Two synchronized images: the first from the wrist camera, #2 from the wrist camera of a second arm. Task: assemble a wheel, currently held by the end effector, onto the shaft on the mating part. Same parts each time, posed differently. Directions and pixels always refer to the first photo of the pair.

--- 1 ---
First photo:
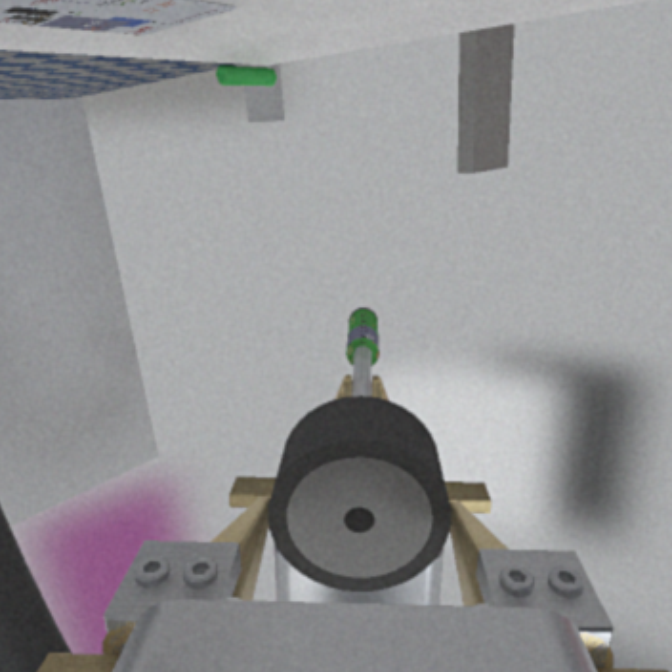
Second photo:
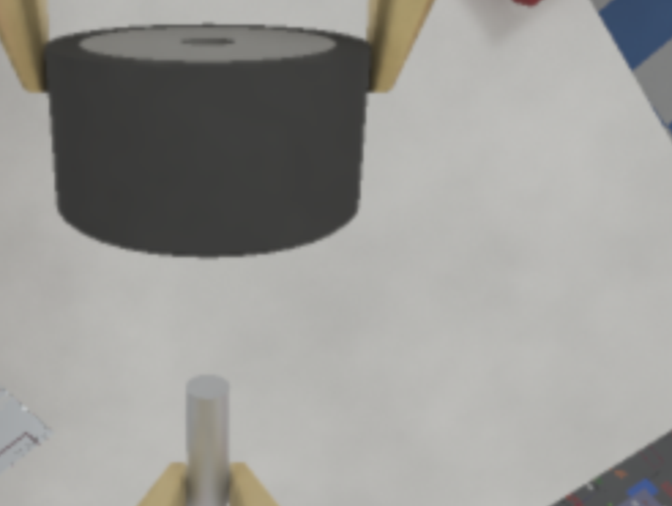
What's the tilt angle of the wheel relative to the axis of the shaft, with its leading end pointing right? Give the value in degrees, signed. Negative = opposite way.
0
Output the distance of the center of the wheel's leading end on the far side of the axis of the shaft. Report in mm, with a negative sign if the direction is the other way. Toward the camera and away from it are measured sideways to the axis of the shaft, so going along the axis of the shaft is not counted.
0.0
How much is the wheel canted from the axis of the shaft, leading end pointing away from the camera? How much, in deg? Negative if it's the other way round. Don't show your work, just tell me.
0
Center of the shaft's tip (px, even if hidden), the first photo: [361, 411]
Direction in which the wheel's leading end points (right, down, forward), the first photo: [0.02, -0.33, 0.94]

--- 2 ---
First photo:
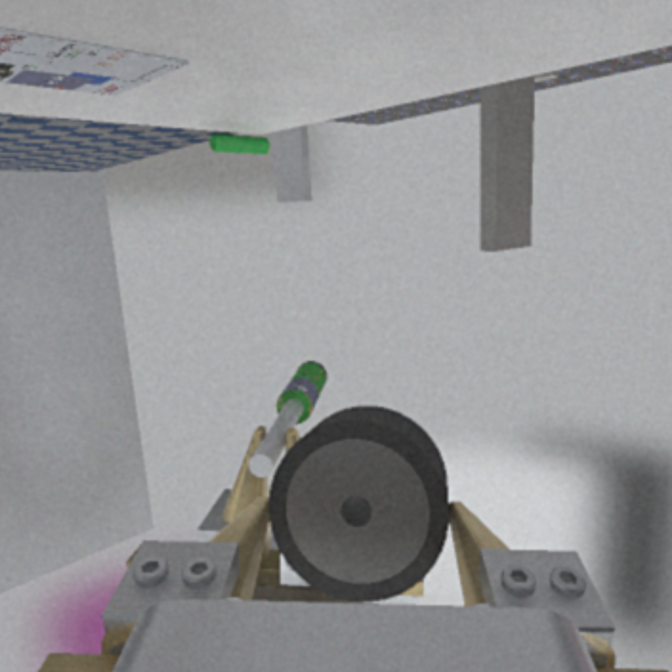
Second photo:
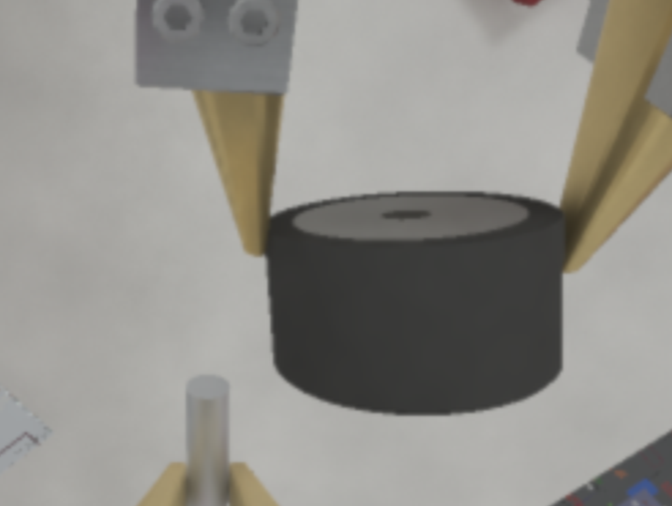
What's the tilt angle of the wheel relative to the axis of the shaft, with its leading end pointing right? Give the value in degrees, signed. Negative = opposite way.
8
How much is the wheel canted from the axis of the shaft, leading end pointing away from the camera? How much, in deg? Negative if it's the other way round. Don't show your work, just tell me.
8
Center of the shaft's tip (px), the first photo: [260, 465]
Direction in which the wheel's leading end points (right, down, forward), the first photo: [0.15, -0.02, 0.99]

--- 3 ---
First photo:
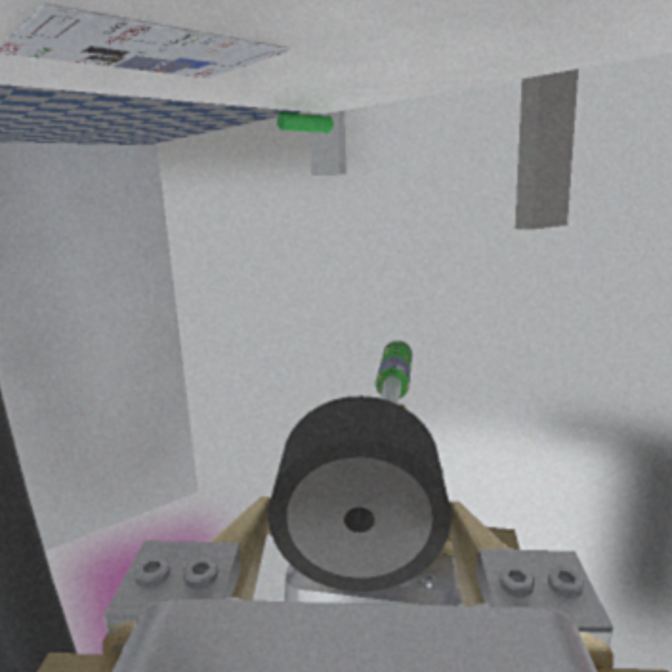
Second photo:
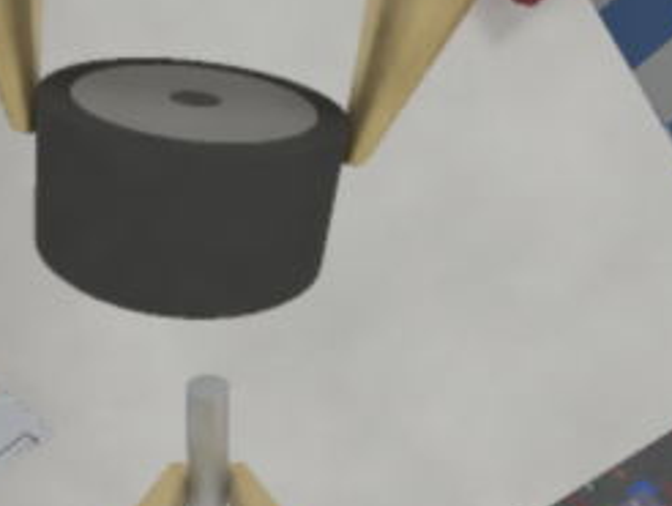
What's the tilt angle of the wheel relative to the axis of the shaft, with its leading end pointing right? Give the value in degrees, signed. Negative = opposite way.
-7
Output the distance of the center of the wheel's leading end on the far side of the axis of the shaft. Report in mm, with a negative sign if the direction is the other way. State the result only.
-1.8
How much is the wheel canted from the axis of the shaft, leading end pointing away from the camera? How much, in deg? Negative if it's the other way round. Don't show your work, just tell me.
-4
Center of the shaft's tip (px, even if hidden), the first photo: [382, 438]
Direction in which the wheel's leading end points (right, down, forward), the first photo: [0.02, -0.33, 0.94]

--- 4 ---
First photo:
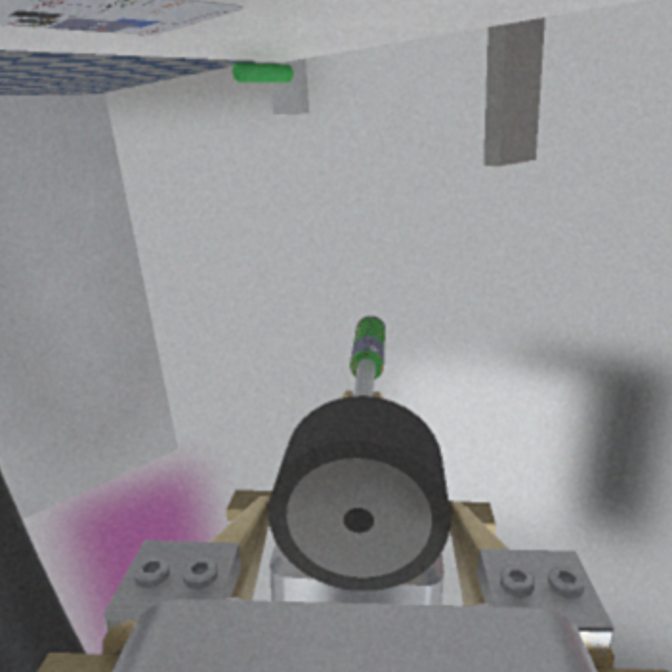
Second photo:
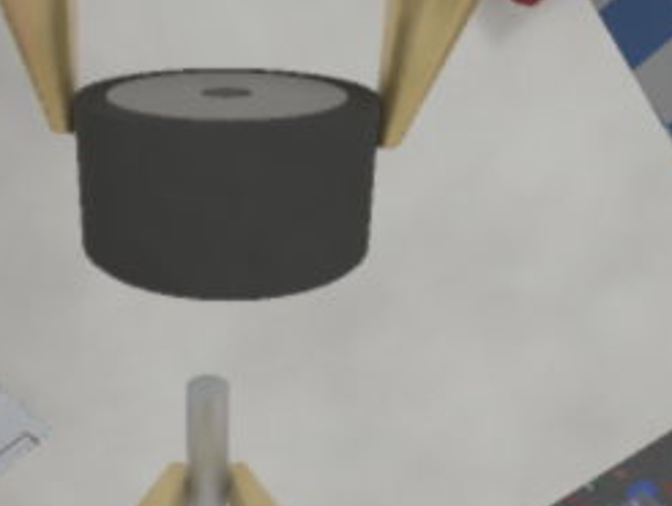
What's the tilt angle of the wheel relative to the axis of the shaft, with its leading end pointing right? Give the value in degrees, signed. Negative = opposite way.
0
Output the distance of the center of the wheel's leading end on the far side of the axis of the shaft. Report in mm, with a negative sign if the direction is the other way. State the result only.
-3.7
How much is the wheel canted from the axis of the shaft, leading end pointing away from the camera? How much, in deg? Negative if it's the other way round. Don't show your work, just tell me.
0
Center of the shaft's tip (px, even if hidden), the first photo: [359, 431]
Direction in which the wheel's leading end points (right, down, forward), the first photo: [0.06, -0.35, 0.94]
